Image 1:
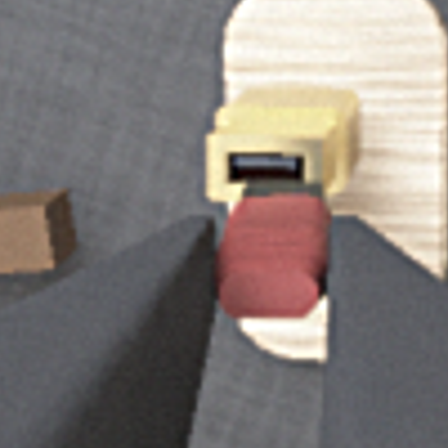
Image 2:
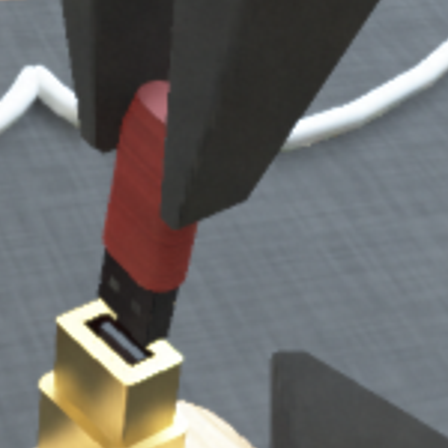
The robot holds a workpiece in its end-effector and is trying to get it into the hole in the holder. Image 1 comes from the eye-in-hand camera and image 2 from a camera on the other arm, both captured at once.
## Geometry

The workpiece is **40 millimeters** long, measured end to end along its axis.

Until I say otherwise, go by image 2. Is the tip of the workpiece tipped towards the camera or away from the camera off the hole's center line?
Away
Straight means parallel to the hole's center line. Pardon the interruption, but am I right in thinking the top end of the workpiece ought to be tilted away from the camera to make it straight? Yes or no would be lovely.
Yes
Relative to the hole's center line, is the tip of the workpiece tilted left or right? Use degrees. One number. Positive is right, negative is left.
-4
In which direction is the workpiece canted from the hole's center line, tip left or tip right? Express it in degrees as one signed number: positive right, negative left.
-4
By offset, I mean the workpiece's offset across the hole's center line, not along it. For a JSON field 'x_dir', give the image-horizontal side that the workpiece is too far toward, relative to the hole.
right
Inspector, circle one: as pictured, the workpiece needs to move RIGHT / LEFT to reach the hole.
Left
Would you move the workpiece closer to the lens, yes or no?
No
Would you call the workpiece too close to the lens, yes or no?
Yes
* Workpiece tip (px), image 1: (284, 195)
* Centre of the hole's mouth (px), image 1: (264, 168)
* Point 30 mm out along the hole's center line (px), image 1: (216, 224)
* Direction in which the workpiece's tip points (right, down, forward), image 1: [-0.01, -0.20, 0.98]
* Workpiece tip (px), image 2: (131, 317)
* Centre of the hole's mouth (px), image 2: (118, 339)
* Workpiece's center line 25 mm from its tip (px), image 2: (157, 191)
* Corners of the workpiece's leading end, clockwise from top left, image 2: (95, 296), (120, 285), (168, 338), (144, 349)
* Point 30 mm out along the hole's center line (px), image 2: (132, 174)
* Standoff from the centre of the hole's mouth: 0.84 cm
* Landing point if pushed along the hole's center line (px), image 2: (128, 361)
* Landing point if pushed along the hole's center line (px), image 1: (295, 181)
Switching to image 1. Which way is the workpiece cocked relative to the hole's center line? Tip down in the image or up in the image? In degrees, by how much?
Up, 1°
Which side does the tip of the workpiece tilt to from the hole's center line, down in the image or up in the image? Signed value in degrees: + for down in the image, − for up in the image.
-1
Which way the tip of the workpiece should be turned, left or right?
It should be turned to the right.
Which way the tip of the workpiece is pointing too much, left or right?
It points too much to the left.
